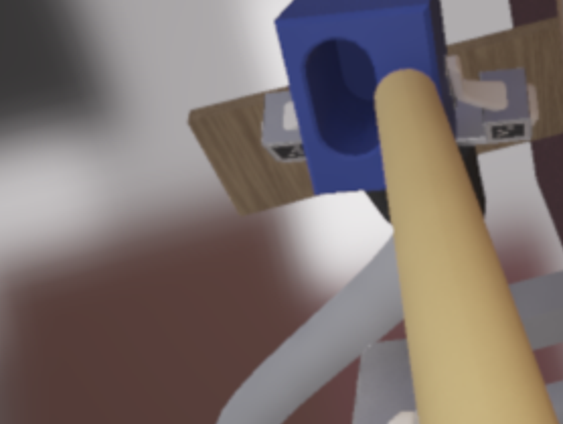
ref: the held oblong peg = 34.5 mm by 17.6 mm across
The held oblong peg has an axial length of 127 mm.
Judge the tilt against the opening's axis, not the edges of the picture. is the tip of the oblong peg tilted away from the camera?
yes
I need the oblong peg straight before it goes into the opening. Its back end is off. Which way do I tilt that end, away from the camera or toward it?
Away from the camera.
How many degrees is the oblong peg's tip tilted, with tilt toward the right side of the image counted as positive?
-9.5°
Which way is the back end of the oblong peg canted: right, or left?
It's canted right.
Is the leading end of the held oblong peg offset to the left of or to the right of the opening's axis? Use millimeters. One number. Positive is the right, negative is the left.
20
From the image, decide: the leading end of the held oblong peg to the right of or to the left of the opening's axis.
Right
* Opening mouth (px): (345, 101)
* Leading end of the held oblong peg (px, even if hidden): (411, 124)
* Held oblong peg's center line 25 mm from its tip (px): (421, 163)
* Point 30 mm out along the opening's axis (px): (324, 148)
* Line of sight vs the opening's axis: 25.3 degrees
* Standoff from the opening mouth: 5 mm
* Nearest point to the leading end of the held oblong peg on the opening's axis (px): (342, 107)
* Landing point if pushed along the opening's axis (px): (412, 117)
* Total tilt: 10.5 degrees
